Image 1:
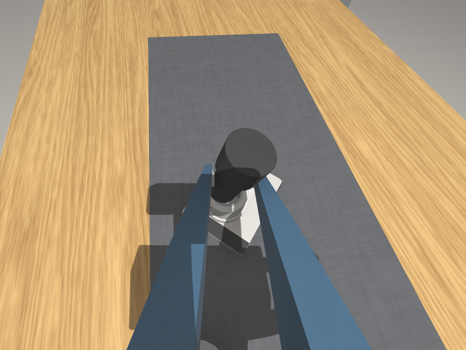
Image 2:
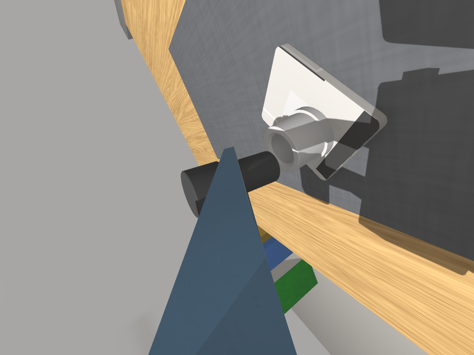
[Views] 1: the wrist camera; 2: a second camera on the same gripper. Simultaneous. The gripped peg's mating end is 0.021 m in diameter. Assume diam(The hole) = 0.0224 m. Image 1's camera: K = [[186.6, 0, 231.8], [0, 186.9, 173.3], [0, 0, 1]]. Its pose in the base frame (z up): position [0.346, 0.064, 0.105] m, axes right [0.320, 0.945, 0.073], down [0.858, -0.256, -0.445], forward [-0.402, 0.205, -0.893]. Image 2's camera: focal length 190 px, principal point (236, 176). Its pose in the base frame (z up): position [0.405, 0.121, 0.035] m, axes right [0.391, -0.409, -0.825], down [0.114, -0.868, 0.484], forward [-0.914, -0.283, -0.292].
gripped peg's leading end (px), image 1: (222, 188)
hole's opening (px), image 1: (227, 190)
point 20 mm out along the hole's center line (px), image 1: (228, 180)
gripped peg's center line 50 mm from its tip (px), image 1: (248, 155)
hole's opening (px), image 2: (279, 150)
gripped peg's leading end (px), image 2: (269, 166)
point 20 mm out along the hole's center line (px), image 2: (256, 164)
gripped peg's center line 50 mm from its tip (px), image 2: (197, 192)
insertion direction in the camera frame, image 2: [0.82, -0.48, 0.29]
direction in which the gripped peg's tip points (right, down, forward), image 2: [0.85, -0.30, 0.44]
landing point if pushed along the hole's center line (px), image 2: (284, 157)
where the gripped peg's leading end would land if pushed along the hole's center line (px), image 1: (222, 195)

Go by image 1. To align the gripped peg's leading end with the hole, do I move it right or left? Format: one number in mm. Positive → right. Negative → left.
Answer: 3.7

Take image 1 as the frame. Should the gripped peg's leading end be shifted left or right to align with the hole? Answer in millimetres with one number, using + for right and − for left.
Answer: 3.7

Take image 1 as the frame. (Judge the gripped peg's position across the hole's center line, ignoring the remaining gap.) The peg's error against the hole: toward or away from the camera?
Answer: Toward

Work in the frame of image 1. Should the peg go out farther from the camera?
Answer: Yes

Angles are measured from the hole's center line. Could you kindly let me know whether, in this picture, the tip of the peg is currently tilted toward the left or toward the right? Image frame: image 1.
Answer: The tip is tilted toward the left.

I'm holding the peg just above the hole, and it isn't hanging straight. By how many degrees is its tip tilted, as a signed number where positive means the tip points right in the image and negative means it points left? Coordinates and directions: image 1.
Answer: -13°

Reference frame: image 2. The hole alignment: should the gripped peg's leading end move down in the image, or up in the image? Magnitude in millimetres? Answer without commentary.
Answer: up, 5.6 mm

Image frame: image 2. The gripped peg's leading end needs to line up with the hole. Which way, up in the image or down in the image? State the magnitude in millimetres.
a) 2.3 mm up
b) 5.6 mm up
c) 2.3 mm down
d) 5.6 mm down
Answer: b
